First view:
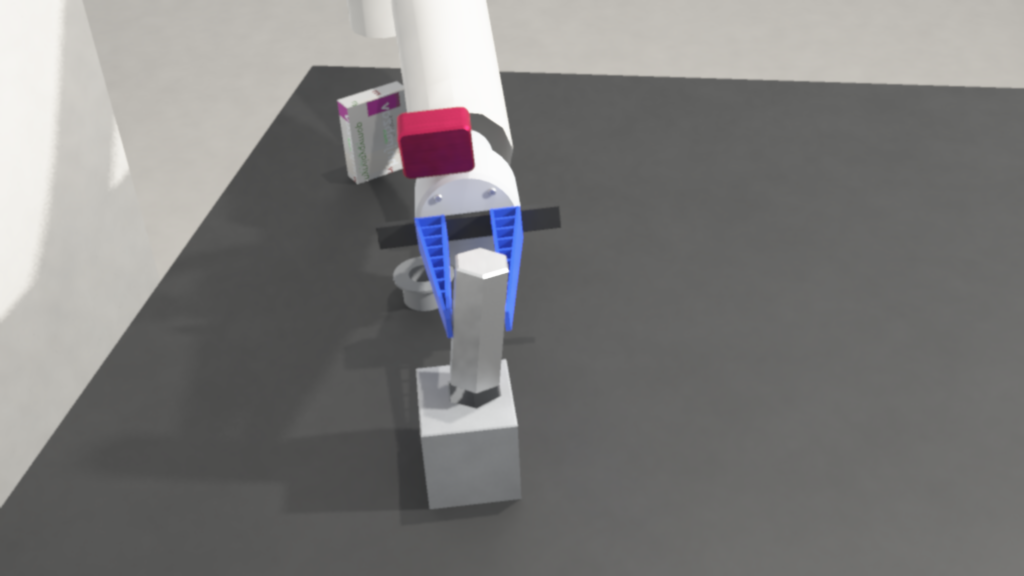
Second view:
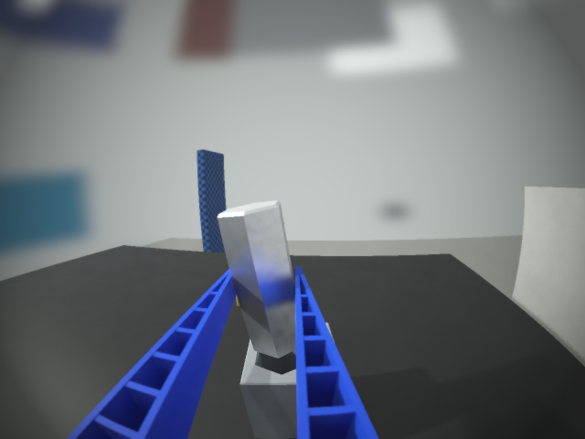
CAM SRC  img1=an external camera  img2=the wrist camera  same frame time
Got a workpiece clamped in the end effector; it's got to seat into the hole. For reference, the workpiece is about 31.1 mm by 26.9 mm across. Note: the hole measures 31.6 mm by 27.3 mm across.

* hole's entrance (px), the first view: [474, 388]
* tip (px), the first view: [474, 378]
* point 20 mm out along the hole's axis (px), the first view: [471, 361]
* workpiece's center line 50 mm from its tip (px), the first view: [479, 302]
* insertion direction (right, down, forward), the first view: [0.04, 0.81, 0.59]
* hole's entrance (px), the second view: [282, 355]
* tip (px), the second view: [279, 341]
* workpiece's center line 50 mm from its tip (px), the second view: [260, 259]
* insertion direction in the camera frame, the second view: [0.05, 0.99, 0.12]
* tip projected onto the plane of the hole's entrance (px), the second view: [281, 353]
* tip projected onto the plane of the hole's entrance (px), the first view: [475, 390]

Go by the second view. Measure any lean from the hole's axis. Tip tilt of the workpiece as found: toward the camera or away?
As found, the tip is tilted 4° away from the camera.

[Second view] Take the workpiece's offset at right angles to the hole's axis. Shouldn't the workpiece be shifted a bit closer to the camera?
Yes

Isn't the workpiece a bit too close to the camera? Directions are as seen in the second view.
No

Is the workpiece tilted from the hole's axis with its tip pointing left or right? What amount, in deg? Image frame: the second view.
right, 7 degrees

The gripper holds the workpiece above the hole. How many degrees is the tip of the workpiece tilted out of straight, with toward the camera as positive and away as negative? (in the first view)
+4°

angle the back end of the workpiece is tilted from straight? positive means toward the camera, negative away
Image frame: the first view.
-4°
